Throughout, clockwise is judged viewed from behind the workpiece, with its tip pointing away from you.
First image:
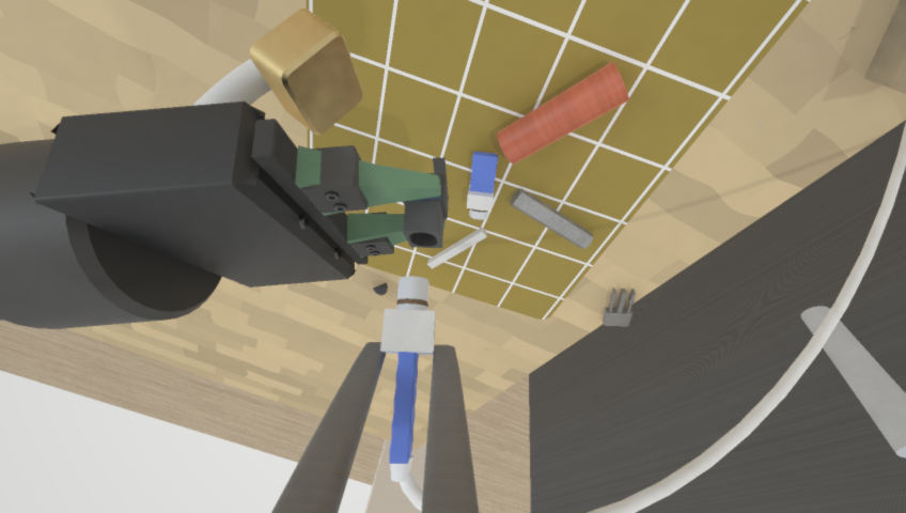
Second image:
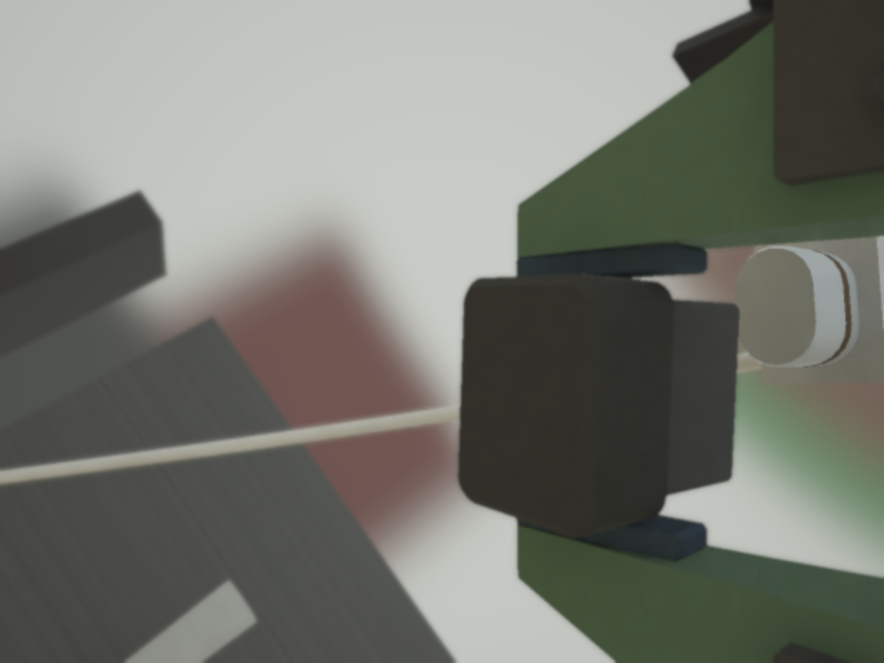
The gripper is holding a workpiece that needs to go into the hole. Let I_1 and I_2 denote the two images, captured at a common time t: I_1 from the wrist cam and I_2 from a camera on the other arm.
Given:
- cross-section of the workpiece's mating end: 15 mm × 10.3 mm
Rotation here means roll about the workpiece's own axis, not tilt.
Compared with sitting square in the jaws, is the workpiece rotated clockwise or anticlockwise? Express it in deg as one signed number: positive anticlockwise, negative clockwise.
0
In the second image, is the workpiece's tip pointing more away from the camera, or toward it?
Toward
